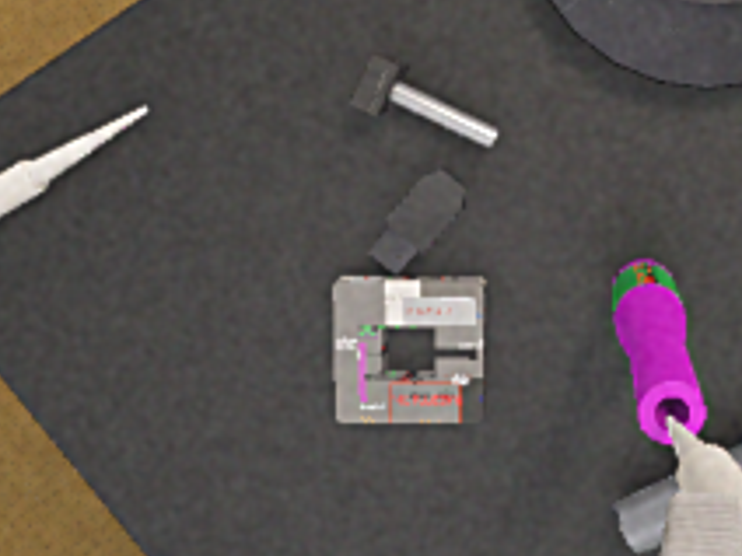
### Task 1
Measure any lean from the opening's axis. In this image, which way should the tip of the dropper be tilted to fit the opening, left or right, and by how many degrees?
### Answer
Right, 6 degrees
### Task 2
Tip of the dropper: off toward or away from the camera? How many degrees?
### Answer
Away, 8°
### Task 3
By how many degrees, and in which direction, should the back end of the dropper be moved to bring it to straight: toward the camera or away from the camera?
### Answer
8°, away from the camera
